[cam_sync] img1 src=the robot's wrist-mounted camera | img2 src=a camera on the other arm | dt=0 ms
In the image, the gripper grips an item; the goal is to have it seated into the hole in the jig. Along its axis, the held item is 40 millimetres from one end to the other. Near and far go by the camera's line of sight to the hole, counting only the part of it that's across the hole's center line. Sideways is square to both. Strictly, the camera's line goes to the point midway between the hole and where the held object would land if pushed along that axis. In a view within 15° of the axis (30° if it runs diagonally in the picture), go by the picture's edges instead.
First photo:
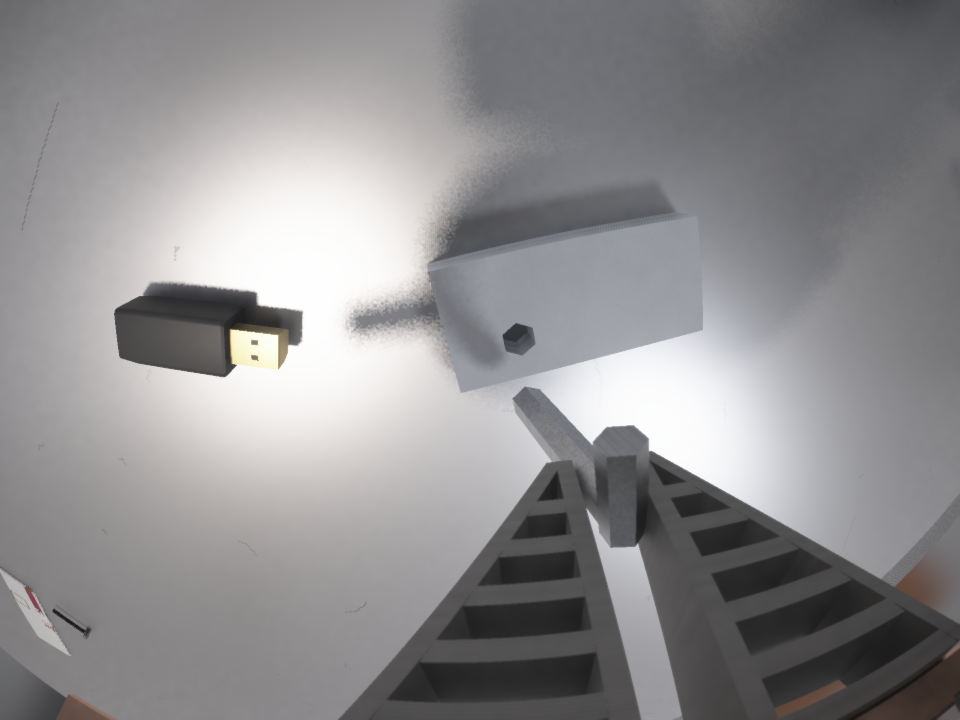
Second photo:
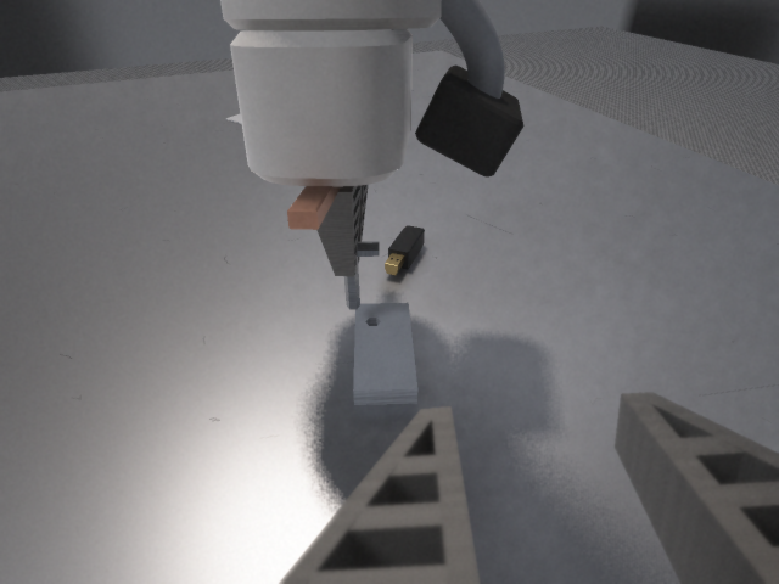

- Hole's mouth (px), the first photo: (519, 339)
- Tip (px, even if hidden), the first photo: (526, 400)
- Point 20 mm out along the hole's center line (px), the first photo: (541, 381)
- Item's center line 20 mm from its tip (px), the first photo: (570, 452)
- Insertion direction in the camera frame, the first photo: [-0.11, -0.41, 0.91]
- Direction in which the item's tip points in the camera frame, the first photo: [-0.26, -0.36, 0.90]
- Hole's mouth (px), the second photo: (373, 321)
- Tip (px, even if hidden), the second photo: (353, 305)
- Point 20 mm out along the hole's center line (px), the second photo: (372, 289)
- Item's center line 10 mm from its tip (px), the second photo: (352, 291)
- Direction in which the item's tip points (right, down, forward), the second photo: [-0.01, 0.69, 0.72]
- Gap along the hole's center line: 8.9 mm
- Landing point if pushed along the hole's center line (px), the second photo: (354, 319)
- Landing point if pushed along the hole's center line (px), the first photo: (518, 380)
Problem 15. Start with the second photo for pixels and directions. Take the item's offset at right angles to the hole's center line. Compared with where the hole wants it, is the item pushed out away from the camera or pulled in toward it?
Pushed out
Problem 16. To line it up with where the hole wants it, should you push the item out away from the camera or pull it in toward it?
Pull in
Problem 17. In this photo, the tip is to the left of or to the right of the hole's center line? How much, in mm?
9.4 mm left
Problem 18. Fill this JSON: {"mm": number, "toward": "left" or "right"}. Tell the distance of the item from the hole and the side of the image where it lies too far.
{"mm": 9.4, "toward": "left"}
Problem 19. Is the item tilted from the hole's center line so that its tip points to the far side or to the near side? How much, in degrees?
9° to the far side
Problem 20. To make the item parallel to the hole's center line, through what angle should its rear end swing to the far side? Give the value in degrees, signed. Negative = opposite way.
9
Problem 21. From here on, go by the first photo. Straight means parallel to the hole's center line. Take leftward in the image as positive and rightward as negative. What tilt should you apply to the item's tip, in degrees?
-9°
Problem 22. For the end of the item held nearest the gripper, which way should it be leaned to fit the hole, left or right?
left
